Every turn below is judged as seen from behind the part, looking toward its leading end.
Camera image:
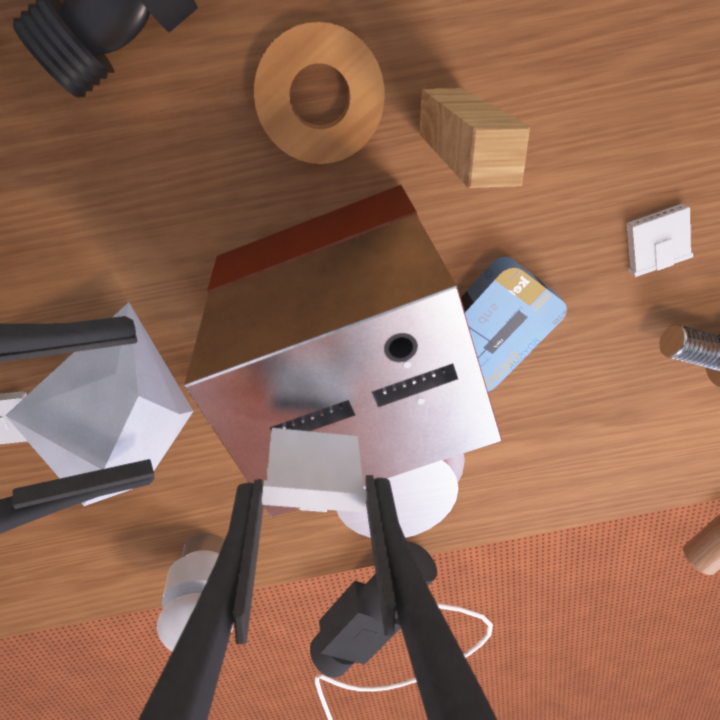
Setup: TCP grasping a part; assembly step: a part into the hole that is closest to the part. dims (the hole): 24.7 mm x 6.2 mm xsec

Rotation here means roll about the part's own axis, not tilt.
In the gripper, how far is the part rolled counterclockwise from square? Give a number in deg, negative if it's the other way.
-9
